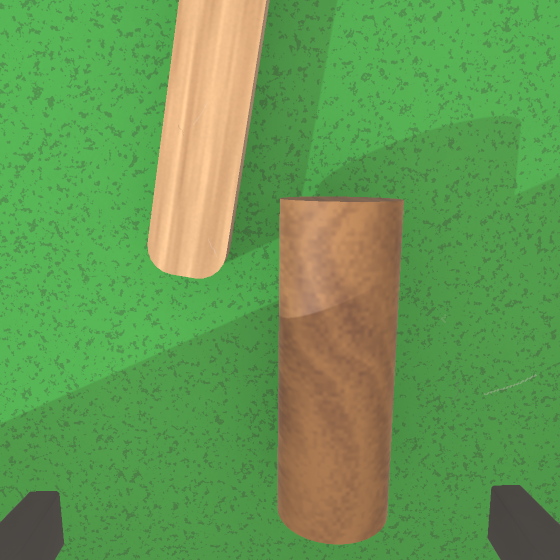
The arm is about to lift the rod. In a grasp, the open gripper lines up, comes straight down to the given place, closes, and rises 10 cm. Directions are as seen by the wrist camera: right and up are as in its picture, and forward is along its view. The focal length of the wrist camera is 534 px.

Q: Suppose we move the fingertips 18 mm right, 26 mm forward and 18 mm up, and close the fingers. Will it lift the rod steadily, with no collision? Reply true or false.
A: true
